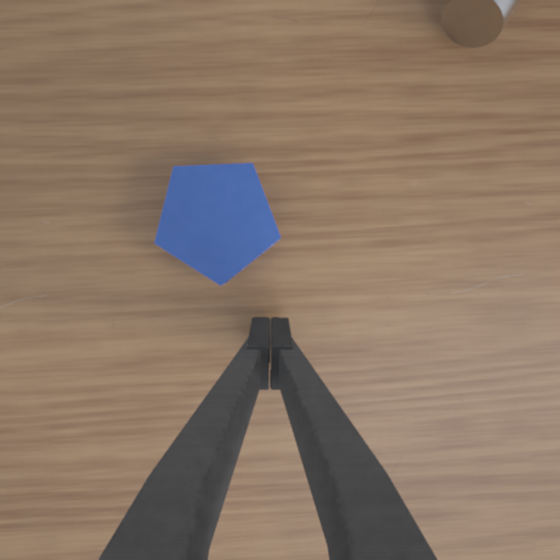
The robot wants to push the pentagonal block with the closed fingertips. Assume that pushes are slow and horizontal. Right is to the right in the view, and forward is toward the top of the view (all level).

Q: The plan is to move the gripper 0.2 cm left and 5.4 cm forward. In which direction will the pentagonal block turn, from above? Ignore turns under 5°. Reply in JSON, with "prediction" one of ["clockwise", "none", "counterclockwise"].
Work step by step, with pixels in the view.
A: The push goes from [270, 335] to [265, 199].
In the view, it goes mostly up.
The center of mass is at [219, 221].
The push's line passes right of the center of mass.
Pushing up, right of the center of mass, turns it counterclockwise.
Answer: {"prediction": "counterclockwise"}

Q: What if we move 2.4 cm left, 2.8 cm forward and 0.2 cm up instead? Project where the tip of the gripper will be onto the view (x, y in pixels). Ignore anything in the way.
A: [207, 265]
